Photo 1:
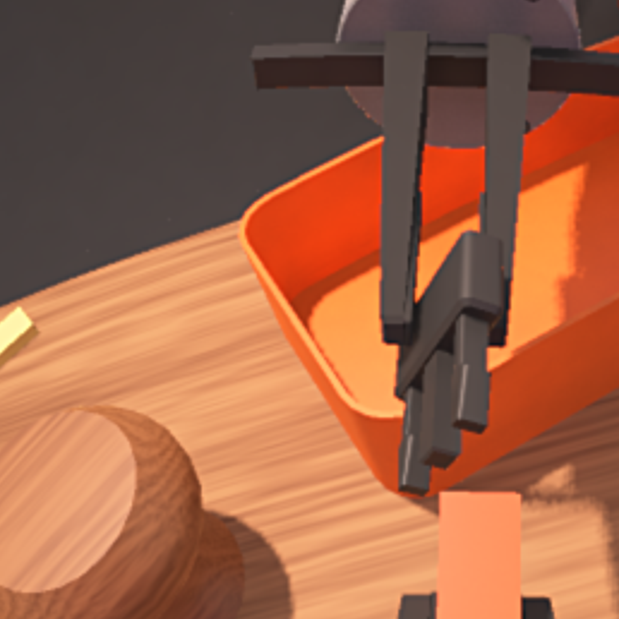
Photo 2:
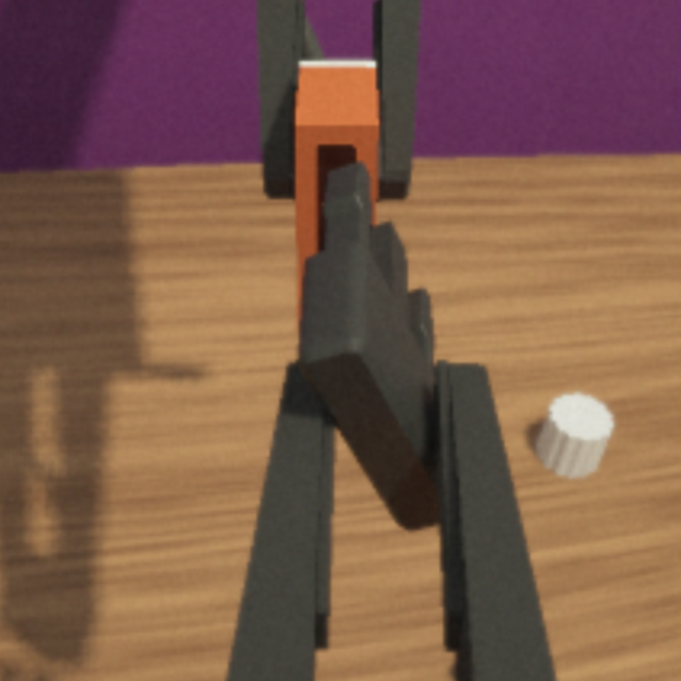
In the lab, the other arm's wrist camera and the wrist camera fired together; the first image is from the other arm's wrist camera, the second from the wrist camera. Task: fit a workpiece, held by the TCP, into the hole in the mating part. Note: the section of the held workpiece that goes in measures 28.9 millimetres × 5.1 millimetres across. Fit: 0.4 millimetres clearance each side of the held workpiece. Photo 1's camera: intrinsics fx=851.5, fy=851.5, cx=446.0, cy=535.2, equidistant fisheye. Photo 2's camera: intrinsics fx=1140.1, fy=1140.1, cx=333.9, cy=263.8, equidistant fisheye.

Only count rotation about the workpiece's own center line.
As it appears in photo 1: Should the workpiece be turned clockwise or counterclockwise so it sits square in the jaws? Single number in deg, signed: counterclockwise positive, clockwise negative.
23
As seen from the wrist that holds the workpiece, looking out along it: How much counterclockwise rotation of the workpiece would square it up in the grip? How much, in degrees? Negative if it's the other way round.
-23
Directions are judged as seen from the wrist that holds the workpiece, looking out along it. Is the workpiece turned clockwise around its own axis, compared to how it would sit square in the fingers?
no
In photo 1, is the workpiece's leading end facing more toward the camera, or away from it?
toward
